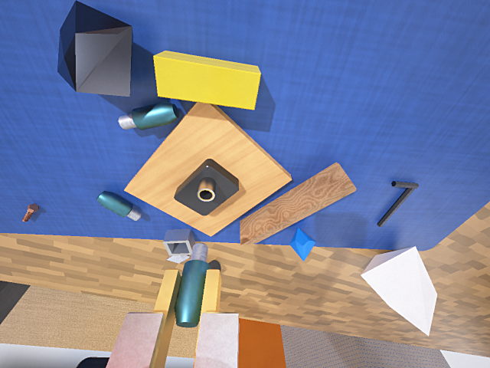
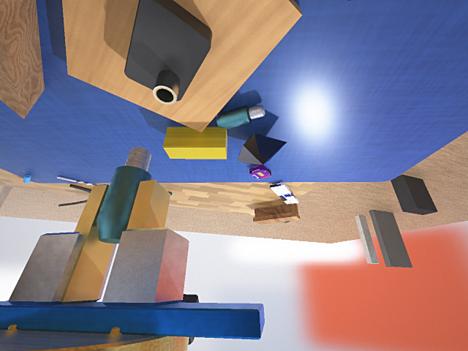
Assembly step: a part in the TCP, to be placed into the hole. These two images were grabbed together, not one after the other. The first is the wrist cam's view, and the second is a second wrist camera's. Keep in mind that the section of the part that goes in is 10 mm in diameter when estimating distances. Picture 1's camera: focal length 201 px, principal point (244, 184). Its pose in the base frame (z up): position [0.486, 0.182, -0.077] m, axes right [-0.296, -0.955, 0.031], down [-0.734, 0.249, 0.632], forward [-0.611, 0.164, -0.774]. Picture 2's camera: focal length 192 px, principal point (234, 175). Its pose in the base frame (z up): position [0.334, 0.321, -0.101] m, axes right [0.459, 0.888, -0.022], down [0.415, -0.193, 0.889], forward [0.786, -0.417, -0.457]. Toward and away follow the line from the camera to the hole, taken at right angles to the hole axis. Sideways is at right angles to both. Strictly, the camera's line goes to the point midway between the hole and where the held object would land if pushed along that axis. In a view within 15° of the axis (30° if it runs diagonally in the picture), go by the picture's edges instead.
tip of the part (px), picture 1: (201, 245)
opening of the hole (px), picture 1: (205, 195)
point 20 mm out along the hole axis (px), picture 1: (202, 213)
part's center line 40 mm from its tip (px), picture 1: (188, 315)
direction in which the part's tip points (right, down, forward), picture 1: [0.00, -0.67, 0.74]
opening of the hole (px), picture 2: (165, 95)
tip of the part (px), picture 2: (141, 151)
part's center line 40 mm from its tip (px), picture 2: (117, 230)
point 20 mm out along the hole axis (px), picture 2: (158, 119)
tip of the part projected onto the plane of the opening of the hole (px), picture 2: (159, 90)
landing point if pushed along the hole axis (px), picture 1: (208, 198)

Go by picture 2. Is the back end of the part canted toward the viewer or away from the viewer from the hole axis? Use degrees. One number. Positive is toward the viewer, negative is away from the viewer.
3

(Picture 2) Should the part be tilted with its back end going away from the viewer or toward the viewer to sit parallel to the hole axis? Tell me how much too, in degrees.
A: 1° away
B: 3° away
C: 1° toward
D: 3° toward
B

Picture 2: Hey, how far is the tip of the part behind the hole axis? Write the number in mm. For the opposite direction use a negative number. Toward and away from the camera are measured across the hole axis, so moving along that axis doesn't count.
-2.1
